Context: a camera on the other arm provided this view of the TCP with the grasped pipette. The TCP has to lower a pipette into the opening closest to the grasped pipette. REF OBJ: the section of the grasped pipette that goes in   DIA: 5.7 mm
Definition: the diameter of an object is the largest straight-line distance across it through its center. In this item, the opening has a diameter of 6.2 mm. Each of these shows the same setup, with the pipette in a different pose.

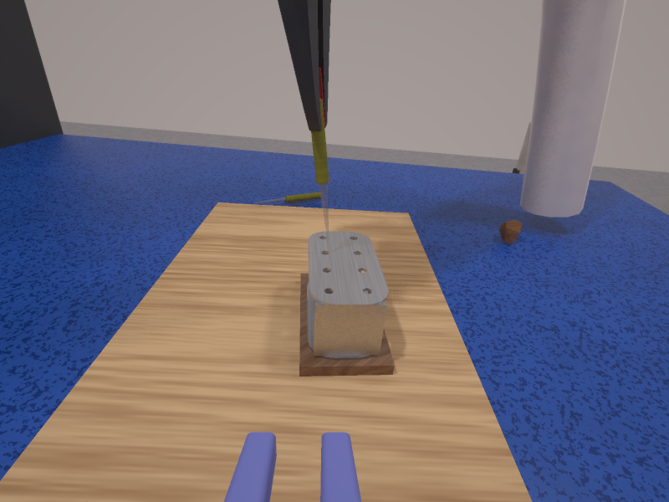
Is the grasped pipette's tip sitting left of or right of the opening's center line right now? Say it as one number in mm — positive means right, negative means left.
2.1

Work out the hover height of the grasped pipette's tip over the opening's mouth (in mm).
10.5

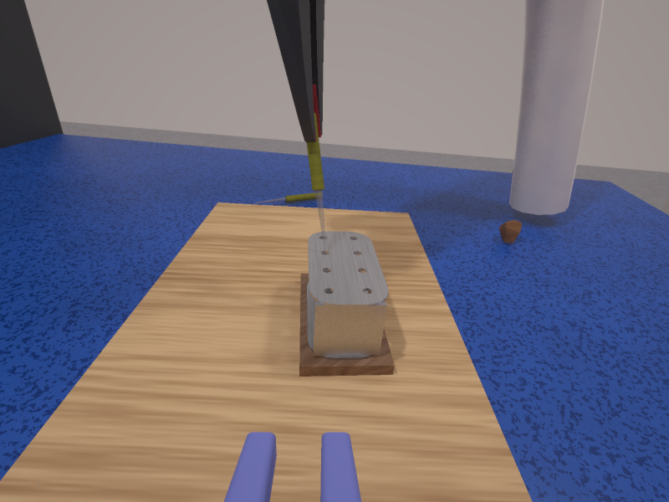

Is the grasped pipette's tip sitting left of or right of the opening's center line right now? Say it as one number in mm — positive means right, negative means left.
0.2

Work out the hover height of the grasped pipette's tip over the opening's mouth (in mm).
2.8

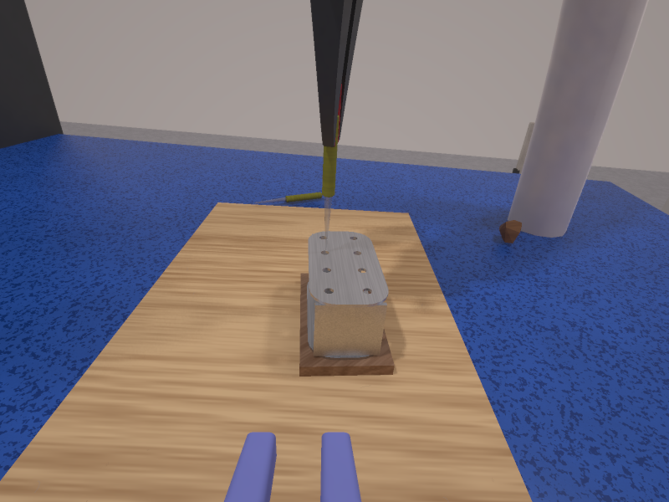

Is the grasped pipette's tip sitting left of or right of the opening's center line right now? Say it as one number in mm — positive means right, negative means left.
0.5

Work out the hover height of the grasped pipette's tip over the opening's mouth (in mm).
1.9

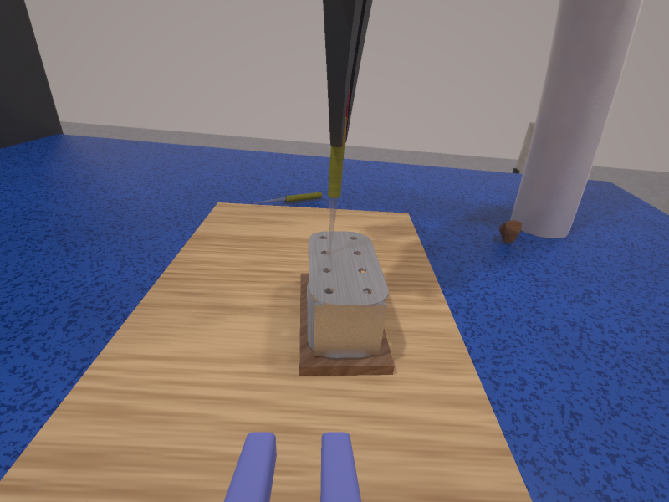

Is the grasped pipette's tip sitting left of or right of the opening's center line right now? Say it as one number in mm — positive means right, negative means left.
3.8

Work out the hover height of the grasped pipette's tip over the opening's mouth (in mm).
0.2

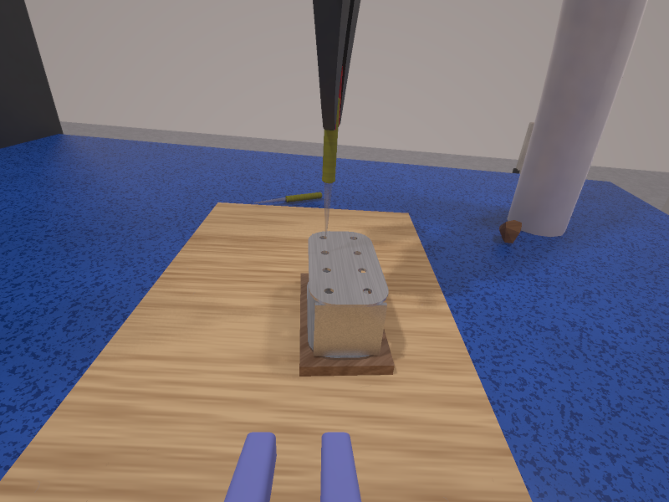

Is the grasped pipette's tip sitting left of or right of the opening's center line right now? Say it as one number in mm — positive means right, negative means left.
0.0

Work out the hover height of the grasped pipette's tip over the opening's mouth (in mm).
11.5
